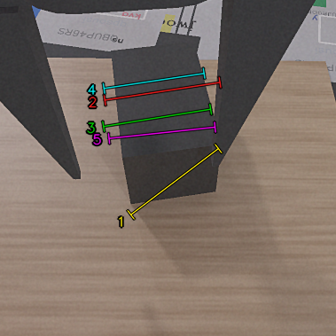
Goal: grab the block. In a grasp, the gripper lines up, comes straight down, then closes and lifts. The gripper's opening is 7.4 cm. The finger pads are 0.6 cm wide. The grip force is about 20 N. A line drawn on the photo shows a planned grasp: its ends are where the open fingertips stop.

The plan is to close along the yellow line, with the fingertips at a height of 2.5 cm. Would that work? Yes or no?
No
